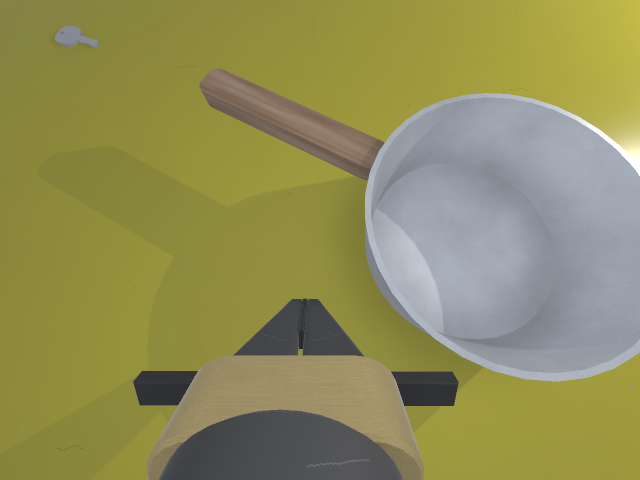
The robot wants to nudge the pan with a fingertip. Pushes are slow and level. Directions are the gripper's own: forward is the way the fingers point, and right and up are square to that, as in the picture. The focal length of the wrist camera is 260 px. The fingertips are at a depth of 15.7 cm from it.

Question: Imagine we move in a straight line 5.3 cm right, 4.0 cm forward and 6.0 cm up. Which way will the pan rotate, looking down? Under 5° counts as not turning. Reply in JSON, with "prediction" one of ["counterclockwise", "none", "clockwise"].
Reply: {"prediction": "clockwise"}
